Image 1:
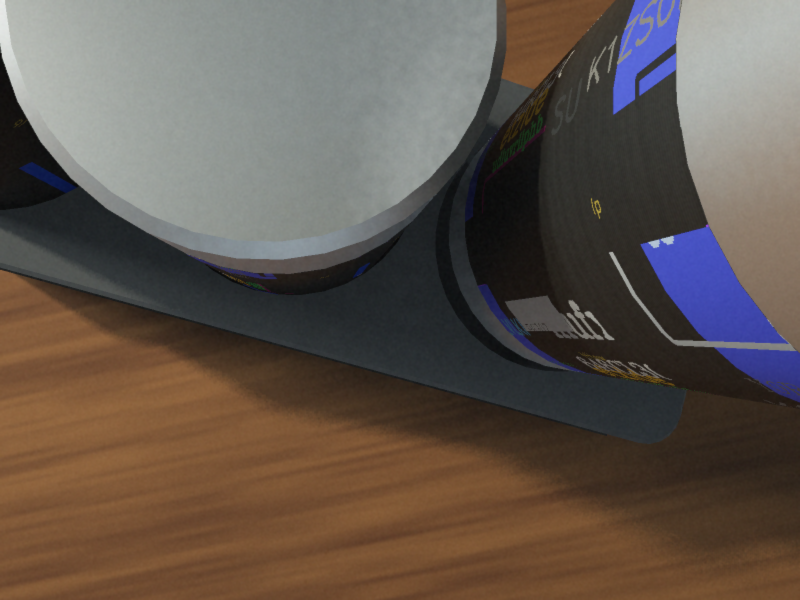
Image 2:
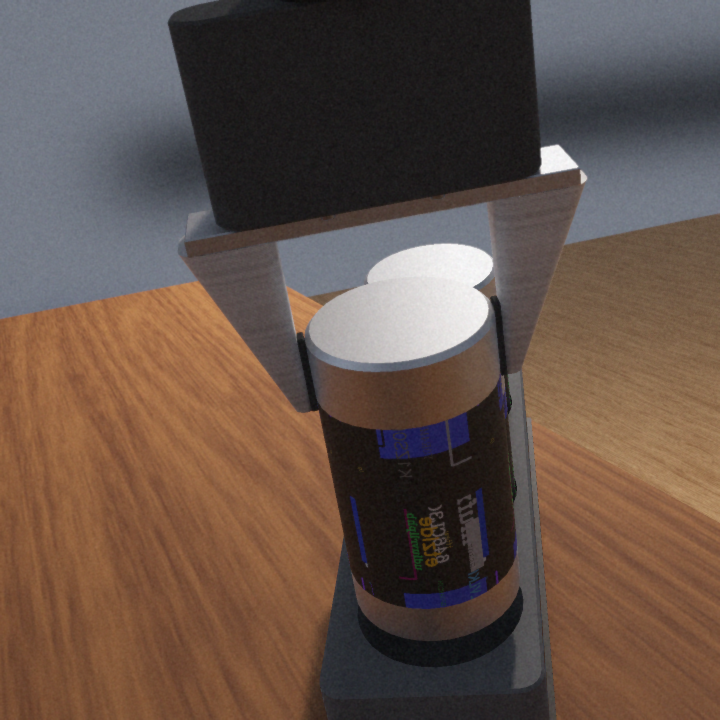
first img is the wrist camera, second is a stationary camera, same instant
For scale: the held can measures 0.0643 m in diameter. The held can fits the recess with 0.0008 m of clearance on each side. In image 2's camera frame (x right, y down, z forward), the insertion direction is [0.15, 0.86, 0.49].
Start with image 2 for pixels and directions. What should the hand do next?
It's lined up and straight, so guide it straight in.
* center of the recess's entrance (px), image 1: (557, 246)
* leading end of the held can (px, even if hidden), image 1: (574, 239)
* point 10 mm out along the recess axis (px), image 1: (573, 241)
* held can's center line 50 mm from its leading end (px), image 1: (699, 195)
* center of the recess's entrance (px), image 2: (439, 604)
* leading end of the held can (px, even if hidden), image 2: (437, 583)
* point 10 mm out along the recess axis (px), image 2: (436, 585)
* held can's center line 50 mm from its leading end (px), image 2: (422, 481)
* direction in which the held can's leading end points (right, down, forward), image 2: [0.15, 0.86, 0.49]
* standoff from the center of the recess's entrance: 10.5 mm
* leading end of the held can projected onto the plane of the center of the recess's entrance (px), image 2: (440, 604)
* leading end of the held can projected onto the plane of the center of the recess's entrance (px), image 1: (558, 244)
